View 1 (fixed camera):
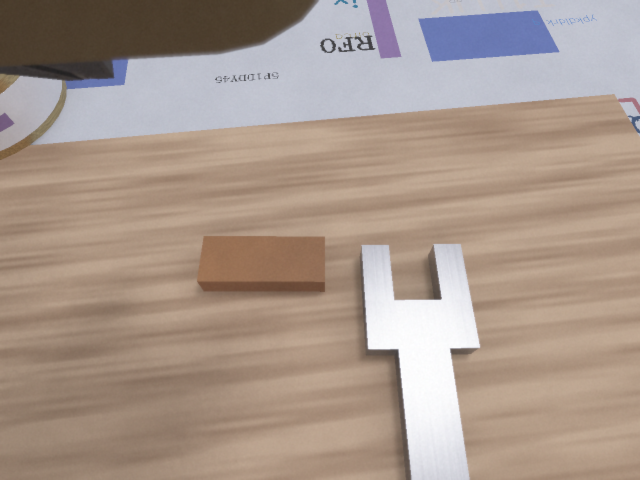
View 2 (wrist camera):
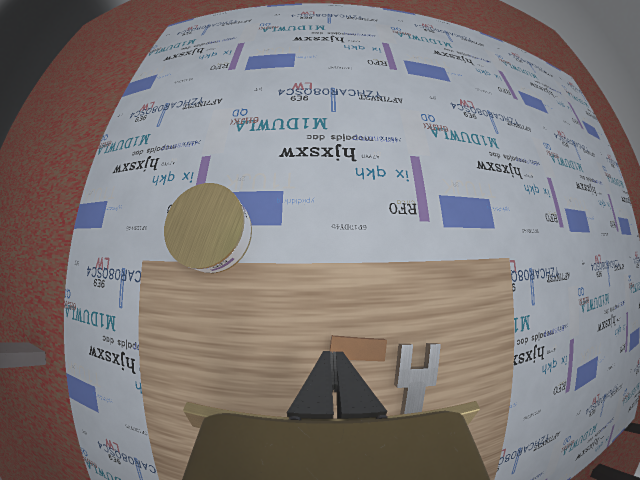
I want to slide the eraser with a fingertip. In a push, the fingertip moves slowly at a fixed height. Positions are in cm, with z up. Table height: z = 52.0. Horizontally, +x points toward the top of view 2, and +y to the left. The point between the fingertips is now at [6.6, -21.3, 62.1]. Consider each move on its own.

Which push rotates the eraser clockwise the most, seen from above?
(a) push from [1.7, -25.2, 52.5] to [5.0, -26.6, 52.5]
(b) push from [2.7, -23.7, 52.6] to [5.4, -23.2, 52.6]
(b)

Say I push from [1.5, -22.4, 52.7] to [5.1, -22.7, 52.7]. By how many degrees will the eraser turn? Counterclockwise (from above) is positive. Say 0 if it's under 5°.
-17

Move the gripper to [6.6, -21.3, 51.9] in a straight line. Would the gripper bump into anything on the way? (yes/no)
yes

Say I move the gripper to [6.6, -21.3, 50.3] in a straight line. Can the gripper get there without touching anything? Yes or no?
No
